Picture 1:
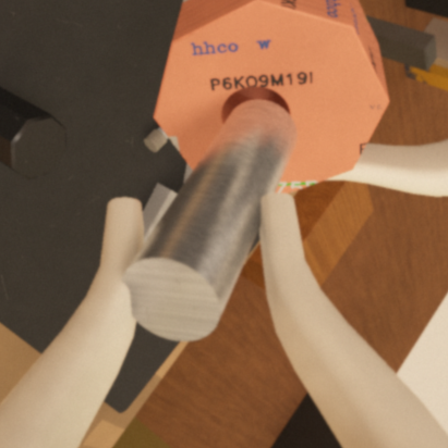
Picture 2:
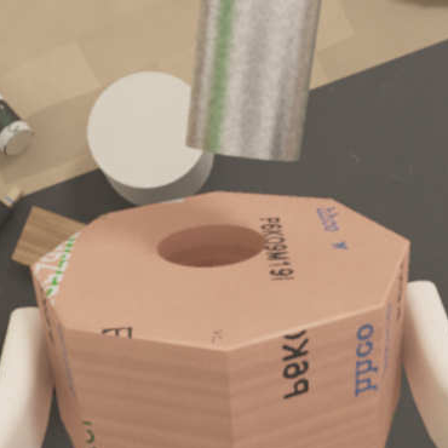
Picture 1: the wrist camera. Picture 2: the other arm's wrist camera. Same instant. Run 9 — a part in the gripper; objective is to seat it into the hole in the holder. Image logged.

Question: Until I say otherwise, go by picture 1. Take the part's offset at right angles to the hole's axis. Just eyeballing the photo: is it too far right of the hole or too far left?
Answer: It's too far right.

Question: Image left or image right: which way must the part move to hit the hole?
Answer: Image left

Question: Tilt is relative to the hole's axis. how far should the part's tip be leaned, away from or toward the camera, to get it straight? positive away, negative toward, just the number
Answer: -9°

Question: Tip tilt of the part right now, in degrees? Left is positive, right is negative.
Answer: -12°

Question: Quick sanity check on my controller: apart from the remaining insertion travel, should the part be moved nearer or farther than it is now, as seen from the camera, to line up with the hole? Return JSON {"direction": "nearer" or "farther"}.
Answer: {"direction": "farther"}

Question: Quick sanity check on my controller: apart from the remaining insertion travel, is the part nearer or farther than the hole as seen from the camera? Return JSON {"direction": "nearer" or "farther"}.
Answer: {"direction": "nearer"}
